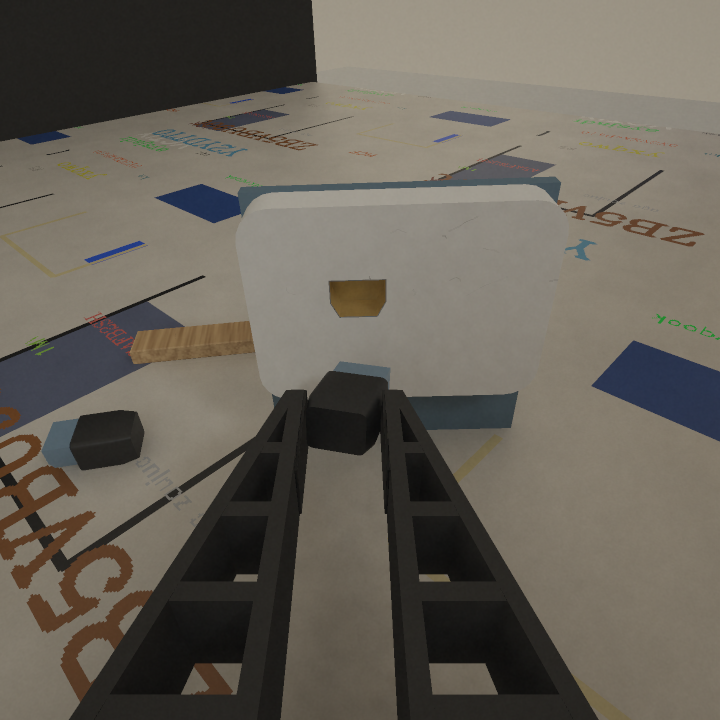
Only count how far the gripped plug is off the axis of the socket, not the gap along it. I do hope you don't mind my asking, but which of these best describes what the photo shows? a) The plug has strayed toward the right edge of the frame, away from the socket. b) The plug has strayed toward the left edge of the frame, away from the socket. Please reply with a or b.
a

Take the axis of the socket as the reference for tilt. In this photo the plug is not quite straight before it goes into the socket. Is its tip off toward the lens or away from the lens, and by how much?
Away from the lens, 14°

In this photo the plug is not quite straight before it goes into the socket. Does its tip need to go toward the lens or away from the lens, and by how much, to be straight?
Toward the lens, 14°

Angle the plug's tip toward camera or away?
toward

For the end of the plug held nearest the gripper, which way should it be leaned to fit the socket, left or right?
right

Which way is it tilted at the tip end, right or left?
right

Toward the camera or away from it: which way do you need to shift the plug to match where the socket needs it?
Toward

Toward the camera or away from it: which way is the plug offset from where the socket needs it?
Away

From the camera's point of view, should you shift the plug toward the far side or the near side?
The near side
